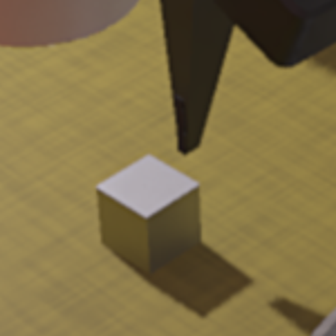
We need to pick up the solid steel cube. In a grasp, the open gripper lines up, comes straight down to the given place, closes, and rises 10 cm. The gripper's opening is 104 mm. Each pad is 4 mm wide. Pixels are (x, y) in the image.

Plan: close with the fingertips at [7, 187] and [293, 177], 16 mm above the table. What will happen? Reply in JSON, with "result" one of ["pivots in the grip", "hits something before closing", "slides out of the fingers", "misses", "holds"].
{"result": "slides out of the fingers"}
